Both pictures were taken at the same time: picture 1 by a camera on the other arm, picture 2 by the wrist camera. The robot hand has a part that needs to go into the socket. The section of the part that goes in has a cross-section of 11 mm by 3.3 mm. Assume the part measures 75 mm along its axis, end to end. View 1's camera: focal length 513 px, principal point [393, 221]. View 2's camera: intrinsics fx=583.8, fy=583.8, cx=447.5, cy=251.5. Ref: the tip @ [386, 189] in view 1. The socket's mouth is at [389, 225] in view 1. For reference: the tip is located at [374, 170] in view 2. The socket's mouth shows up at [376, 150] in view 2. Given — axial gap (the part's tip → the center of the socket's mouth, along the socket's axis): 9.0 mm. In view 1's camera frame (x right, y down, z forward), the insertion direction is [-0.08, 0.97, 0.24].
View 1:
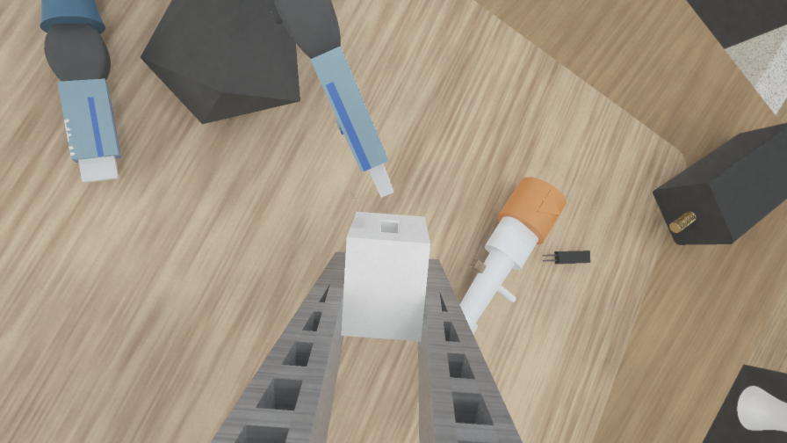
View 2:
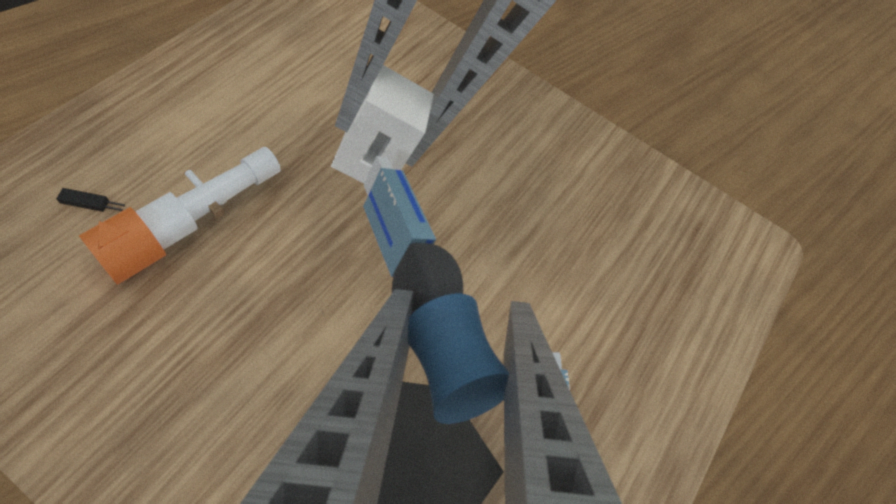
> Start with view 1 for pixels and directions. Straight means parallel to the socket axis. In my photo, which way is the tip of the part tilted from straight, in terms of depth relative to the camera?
Away from the camera

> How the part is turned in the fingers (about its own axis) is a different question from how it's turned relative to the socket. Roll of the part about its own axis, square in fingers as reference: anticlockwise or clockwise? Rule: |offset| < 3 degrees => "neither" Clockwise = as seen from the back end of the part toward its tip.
Clockwise

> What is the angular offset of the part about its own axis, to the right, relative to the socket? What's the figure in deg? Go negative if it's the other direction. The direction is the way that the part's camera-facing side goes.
+5

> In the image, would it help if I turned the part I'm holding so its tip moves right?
No

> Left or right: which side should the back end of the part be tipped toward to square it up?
Right
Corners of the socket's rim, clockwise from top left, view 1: [382, 219], [398, 220], [398, 232], [380, 231]
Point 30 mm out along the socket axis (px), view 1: [399, 102]
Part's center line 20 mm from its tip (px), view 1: [352, 113]
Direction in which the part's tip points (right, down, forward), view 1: [0.39, 0.87, 0.30]
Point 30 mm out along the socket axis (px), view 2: [355, 212]
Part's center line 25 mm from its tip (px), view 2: [401, 232]
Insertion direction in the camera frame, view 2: [0.09, -0.67, 0.74]
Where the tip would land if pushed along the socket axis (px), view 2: [380, 153]
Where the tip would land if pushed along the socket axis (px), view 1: [383, 225]

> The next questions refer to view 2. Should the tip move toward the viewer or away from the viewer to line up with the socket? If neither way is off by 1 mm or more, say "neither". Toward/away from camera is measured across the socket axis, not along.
neither

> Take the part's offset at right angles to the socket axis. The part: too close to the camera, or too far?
Too far
